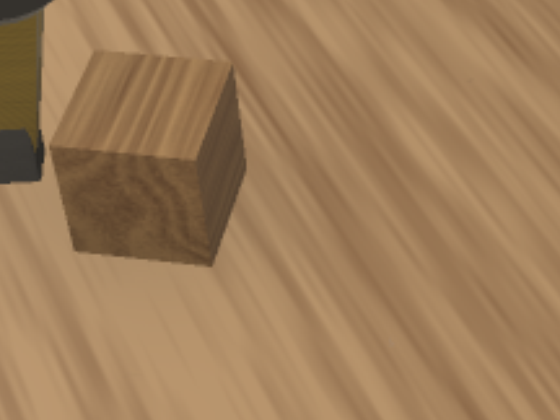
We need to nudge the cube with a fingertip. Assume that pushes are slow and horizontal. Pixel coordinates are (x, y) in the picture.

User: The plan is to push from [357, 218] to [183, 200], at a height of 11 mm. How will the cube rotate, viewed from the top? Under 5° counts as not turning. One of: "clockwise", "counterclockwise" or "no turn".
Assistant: clockwise
